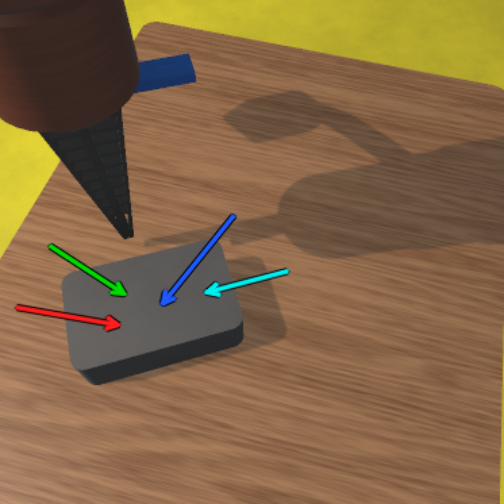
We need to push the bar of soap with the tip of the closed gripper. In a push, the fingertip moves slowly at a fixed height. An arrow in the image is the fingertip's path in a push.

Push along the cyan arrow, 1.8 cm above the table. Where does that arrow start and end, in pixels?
From (286, 271) to (207, 292)

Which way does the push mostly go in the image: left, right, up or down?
left

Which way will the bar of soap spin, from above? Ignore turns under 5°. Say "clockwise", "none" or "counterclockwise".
none
